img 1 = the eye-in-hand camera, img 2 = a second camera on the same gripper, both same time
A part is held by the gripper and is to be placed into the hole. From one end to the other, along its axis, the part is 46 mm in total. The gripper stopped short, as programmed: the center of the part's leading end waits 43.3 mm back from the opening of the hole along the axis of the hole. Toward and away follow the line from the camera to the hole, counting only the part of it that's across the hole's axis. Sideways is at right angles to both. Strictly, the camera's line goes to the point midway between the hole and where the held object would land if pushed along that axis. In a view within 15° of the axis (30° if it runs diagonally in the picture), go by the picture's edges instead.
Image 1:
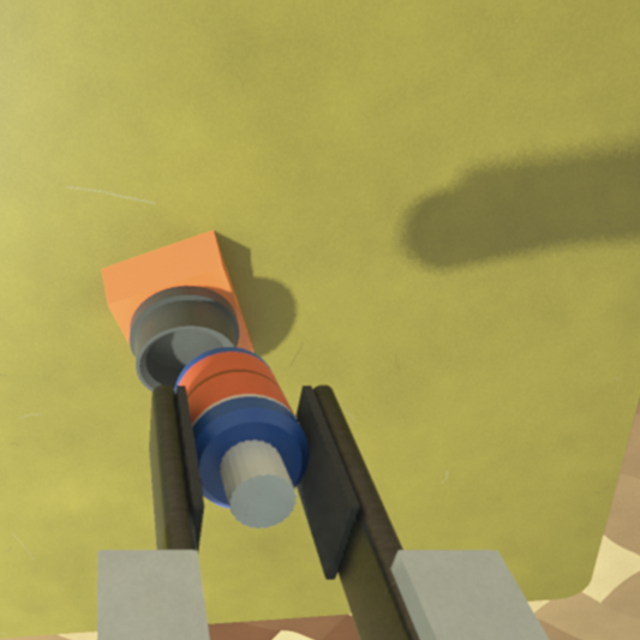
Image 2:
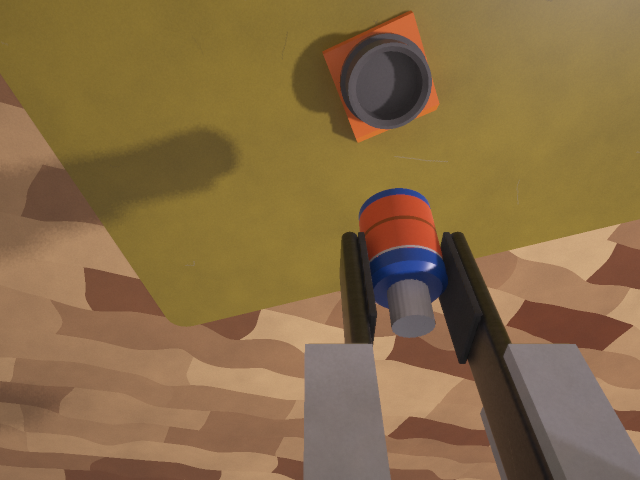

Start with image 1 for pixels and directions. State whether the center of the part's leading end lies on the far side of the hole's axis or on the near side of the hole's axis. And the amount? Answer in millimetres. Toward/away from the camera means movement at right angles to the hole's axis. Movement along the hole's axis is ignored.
near side, 31.8 mm
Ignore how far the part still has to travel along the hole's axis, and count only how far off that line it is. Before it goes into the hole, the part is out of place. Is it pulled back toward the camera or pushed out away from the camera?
Pulled back
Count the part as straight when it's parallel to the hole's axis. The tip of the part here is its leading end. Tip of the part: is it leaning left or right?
Left.
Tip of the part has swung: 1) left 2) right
1
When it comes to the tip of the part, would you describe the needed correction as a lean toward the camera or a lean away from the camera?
Toward
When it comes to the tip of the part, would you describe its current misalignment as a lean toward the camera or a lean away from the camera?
Away
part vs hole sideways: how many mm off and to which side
9.4 mm, right
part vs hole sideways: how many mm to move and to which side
9.4 mm, left
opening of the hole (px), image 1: [186, 365]
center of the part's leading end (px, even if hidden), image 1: [223, 389]
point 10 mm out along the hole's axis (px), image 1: [188, 387]
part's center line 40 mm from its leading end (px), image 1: [256, 482]
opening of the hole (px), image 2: [389, 87]
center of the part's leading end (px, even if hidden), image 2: [393, 210]
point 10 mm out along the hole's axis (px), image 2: [394, 93]
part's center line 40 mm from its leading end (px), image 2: [410, 307]
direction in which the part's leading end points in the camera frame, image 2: [0.00, -0.75, 0.66]
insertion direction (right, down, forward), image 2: [-0.02, -0.49, 0.87]
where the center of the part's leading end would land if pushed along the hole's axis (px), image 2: [375, 167]
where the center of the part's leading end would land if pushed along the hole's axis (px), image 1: [208, 282]
